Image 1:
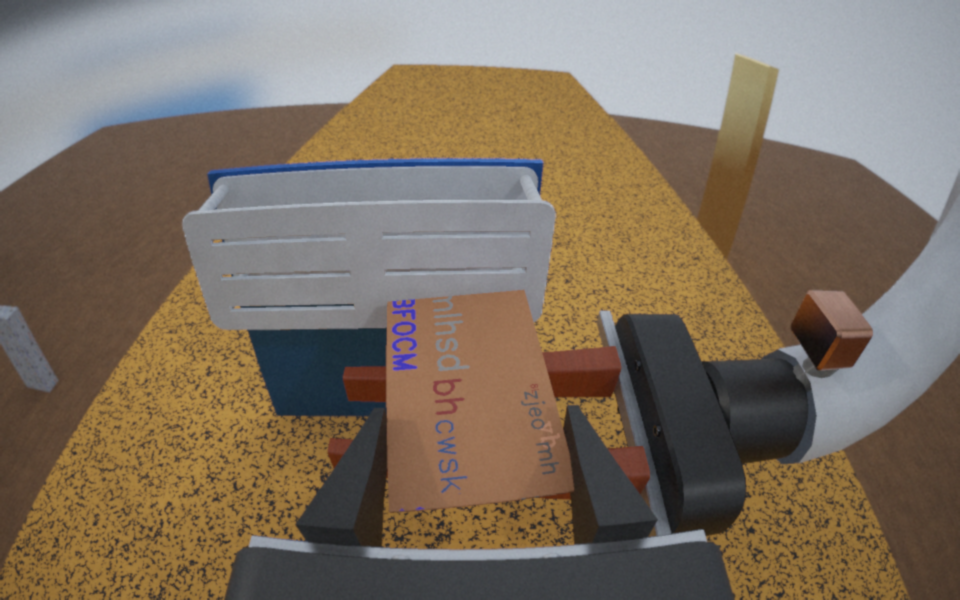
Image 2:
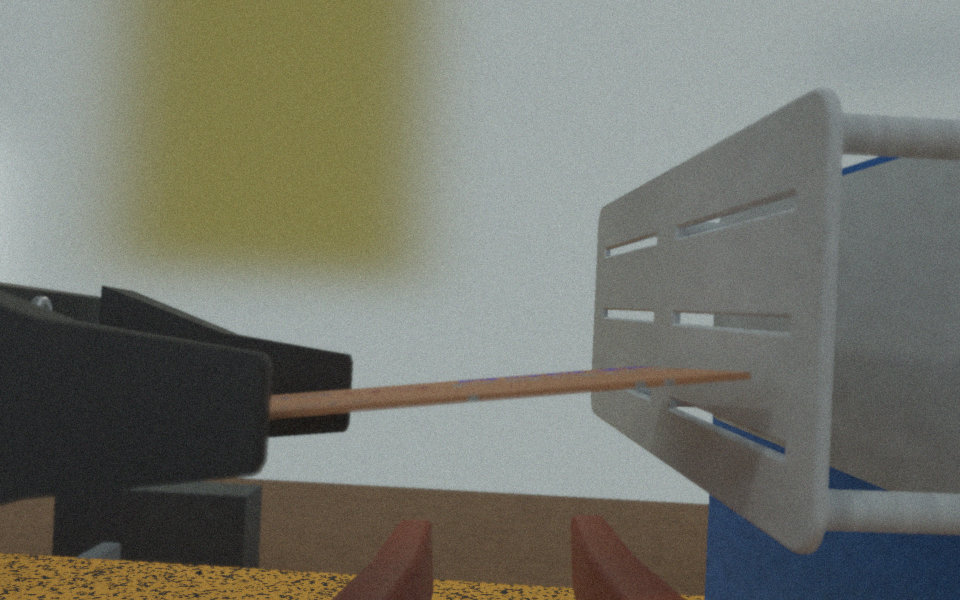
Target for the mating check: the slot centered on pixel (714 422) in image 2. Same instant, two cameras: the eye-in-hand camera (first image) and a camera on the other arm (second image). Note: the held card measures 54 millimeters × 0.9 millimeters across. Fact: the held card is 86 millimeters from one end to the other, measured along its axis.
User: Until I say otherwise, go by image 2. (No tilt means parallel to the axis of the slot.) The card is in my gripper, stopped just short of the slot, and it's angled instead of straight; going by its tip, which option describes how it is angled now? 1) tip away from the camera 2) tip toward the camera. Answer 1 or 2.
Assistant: 1
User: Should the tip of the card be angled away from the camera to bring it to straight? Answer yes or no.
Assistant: no
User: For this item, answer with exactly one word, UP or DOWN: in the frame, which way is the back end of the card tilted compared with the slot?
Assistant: DOWN
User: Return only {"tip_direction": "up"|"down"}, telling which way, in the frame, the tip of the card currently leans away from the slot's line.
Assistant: {"tip_direction": "up"}
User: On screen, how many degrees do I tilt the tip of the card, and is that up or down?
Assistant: 7°, down
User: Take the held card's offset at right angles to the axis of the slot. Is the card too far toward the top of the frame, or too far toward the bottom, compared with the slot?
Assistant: Too far toward the top
